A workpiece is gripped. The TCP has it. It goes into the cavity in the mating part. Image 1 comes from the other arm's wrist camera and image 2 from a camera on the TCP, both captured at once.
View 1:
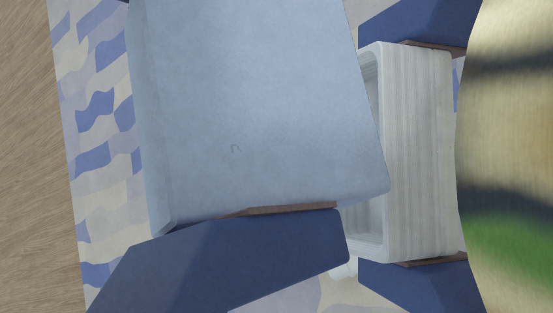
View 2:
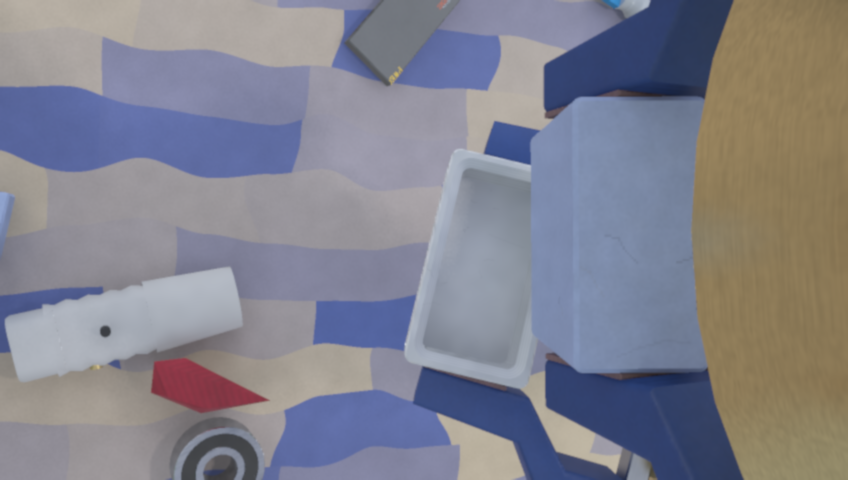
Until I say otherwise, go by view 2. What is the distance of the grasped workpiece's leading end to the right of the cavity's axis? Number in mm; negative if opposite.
18.1
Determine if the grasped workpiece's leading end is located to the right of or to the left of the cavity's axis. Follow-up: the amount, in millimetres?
right, 18.1 mm
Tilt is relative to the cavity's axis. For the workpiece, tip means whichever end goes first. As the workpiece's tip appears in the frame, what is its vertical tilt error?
Tip tilted up
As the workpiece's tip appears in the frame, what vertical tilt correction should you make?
Tip tilted down
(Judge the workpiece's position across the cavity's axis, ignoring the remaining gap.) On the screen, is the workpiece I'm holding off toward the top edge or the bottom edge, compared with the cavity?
top
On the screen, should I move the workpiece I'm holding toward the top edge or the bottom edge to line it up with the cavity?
bottom
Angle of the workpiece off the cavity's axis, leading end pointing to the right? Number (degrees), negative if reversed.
1
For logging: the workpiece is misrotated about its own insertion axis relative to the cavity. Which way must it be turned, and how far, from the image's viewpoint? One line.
clockwise 14 degrees
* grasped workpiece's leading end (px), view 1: (338, 102)
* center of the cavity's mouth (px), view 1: (347, 154)
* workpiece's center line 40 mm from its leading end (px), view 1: (147, 110)
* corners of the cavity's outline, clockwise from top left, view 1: (322, 77), (371, 57), (377, 247), (326, 236)
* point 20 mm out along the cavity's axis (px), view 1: (278, 153)
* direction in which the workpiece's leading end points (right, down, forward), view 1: [0.90, -0.09, 0.43]
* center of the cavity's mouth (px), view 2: (489, 266)
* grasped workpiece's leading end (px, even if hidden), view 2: (579, 236)
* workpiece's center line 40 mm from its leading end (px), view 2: (640, 234)
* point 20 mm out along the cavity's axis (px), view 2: (502, 262)
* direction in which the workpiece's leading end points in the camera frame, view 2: [-0.01, 0.00, 1.00]
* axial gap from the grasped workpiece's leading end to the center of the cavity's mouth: 13.1 mm
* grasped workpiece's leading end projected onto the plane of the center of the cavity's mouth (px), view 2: (565, 241)
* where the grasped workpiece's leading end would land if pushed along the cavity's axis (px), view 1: (386, 105)
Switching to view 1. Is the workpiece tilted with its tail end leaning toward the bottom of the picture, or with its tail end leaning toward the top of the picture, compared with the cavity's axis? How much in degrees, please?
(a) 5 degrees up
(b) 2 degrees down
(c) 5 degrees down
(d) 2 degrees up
c
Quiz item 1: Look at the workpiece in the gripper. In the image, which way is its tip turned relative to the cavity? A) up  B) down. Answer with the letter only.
A
